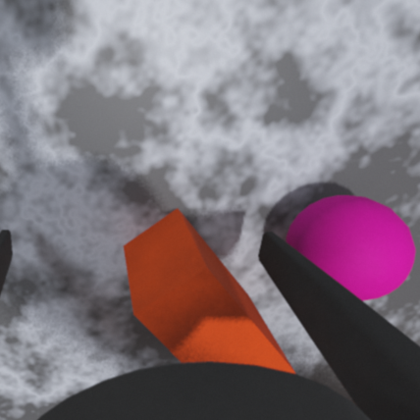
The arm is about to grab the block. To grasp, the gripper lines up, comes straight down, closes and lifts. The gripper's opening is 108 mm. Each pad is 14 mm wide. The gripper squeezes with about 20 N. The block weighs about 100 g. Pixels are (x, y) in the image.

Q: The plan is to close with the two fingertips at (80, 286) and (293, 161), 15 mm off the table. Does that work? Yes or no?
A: Yes
